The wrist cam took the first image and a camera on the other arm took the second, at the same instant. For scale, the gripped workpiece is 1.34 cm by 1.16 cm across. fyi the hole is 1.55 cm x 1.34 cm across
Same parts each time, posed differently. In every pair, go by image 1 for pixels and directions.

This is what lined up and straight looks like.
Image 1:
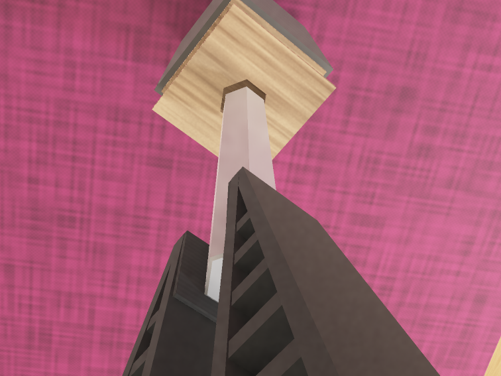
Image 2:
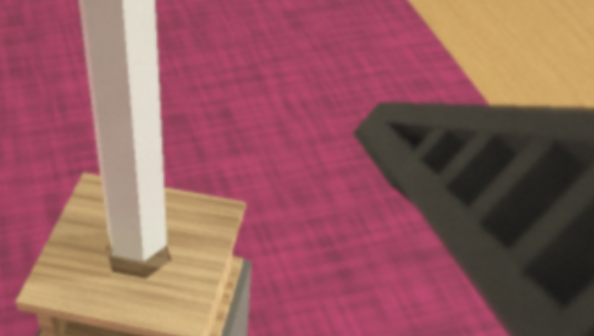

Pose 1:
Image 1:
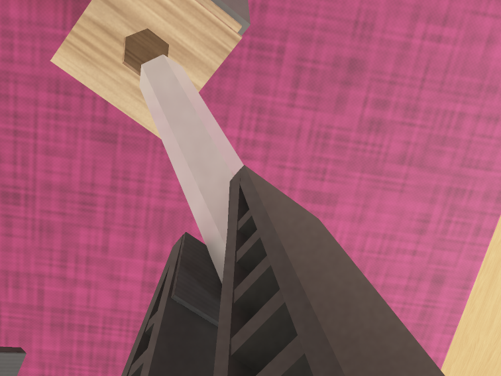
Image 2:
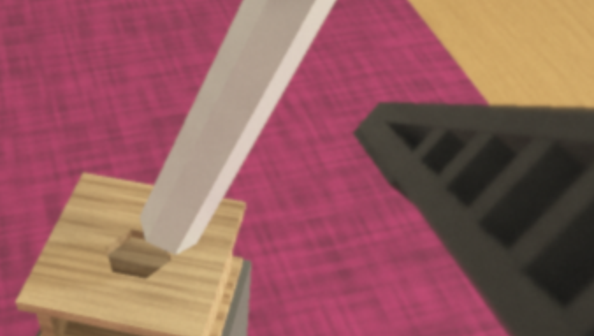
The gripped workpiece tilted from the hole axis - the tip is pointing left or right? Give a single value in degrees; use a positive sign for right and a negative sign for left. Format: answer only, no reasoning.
-19

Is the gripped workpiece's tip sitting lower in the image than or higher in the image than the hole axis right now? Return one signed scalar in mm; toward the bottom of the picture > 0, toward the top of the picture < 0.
4.4

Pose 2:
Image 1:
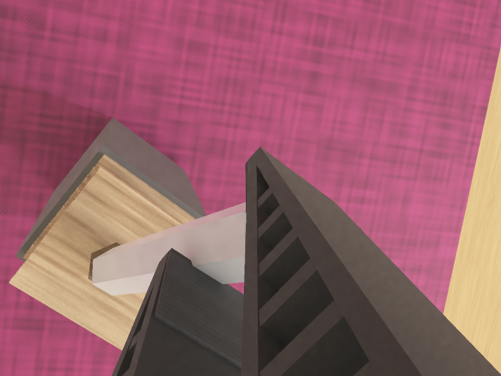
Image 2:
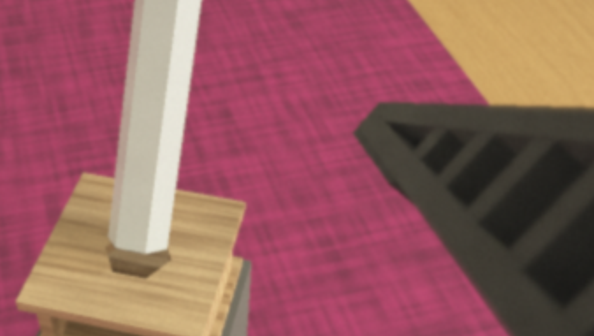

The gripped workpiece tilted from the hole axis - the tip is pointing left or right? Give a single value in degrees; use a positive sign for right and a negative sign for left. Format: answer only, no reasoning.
-17
